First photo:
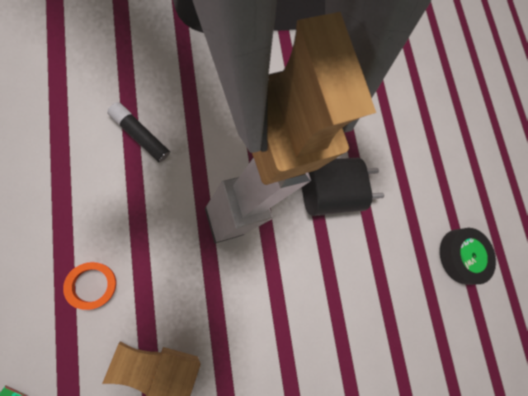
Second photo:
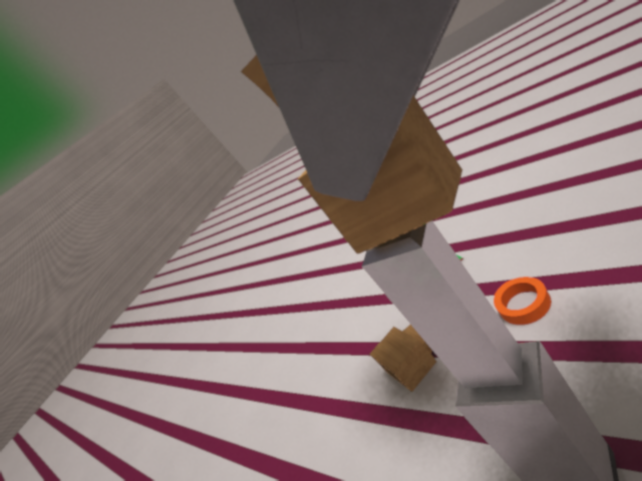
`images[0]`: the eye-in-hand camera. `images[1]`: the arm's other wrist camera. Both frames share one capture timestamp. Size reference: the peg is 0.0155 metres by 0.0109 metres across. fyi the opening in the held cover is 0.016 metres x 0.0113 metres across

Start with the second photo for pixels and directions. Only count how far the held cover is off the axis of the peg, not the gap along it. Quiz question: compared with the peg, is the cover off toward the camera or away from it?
Toward it
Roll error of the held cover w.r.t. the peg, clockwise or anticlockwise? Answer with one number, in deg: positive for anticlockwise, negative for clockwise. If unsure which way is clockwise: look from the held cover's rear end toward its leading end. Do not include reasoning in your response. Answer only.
2
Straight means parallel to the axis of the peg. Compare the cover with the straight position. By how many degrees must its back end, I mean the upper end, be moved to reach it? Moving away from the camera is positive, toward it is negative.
-9°
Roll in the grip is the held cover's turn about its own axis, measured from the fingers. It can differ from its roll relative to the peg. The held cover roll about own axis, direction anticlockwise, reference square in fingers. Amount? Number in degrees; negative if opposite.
2
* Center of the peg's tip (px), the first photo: (290, 159)
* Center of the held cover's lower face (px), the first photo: (280, 140)
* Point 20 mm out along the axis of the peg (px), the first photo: (318, 132)
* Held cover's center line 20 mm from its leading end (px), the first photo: (298, 116)
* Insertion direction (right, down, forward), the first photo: [-0.29, 0.23, 0.93]
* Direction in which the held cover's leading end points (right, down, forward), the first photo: [-0.18, 0.12, 0.98]
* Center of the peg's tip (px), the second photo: (390, 234)
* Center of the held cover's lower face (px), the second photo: (409, 212)
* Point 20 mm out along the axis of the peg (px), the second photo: (337, 167)
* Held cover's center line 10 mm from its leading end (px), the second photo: (383, 176)
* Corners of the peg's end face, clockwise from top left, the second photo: (372, 232), (414, 217), (409, 237), (365, 252)
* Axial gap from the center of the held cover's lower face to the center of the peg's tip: 0.0022 m
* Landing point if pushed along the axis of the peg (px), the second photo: (414, 219)
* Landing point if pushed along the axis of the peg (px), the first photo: (277, 143)
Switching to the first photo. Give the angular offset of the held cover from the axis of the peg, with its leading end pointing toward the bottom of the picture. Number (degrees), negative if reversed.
-7
